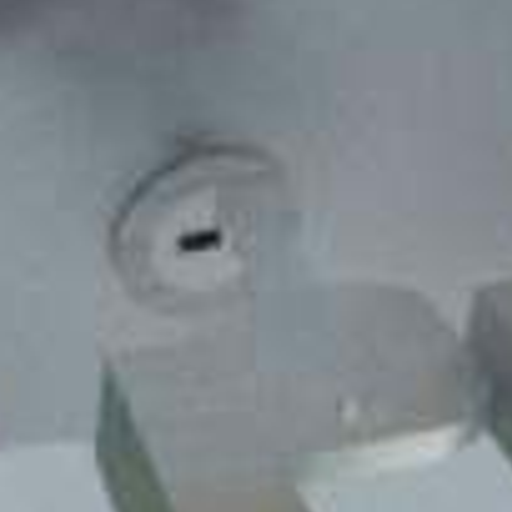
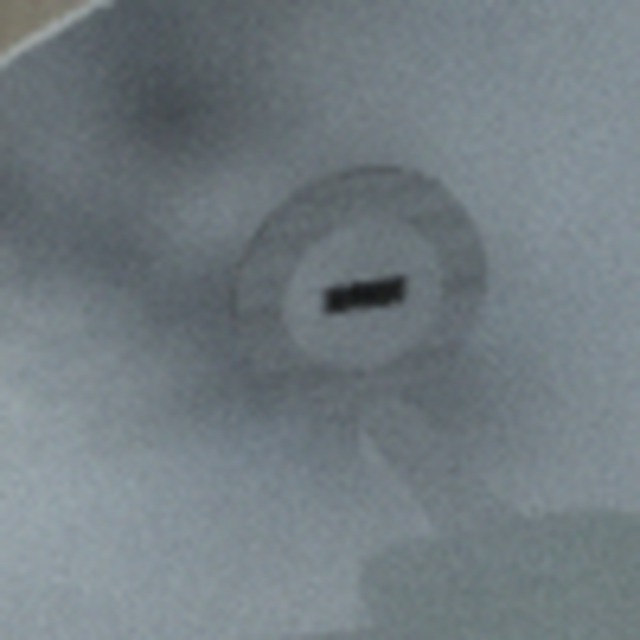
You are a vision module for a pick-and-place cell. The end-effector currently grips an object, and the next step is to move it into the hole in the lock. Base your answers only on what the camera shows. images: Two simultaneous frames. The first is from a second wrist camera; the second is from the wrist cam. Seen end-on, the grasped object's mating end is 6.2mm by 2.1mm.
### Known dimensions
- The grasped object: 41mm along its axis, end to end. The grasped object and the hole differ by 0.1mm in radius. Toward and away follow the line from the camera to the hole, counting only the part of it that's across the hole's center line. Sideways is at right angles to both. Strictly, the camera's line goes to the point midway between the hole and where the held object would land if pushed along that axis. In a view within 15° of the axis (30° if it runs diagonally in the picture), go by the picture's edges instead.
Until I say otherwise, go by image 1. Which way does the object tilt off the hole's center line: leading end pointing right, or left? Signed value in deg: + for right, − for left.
1

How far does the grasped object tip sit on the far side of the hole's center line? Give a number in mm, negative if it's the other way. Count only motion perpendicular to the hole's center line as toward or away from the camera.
-7
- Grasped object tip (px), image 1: x=225, y=198
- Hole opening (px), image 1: x=209, y=239
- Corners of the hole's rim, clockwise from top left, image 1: x=178, y=234, x=240, y=224, x=239, y=243, x=177, y=254
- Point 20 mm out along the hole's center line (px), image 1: x=276, y=350
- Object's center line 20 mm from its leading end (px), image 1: x=292, y=309
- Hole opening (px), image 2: x=363, y=295
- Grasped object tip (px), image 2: x=384, y=411
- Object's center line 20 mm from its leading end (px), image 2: x=487, y=545
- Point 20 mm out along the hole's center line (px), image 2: x=455, y=410
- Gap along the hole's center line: 5 mm
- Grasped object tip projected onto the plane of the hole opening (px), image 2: x=365, y=384
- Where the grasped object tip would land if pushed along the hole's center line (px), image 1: x=210, y=175
